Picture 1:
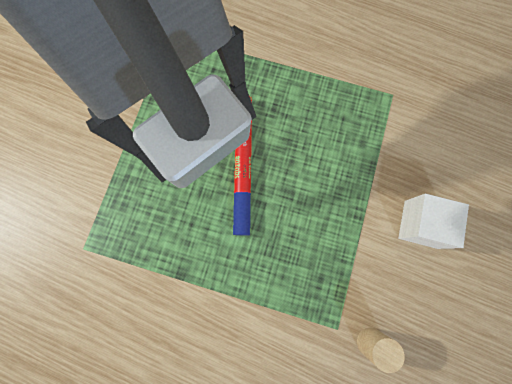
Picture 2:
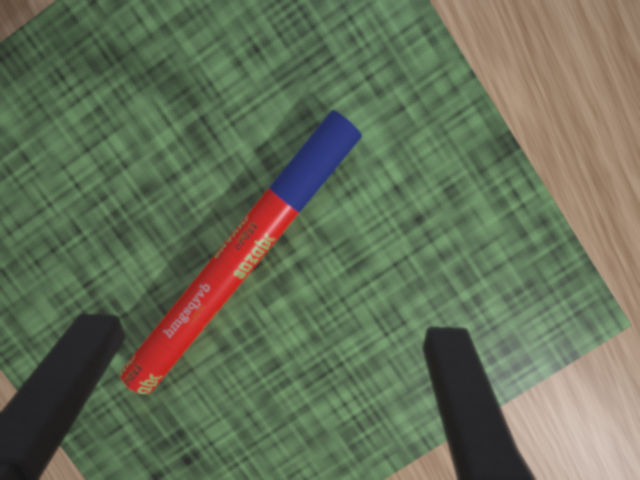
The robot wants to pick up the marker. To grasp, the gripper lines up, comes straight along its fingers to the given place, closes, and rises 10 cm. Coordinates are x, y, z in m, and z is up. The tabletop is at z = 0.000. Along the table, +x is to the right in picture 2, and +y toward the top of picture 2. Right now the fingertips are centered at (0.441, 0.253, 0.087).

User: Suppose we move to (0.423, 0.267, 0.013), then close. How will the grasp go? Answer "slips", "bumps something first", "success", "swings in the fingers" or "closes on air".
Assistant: slips
